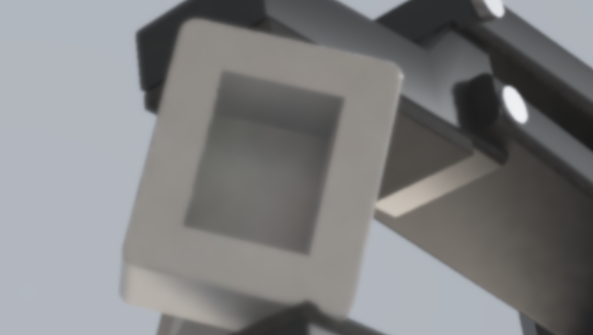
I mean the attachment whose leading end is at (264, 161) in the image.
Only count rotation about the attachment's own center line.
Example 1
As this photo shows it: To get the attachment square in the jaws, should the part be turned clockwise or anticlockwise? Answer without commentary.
Anticlockwise
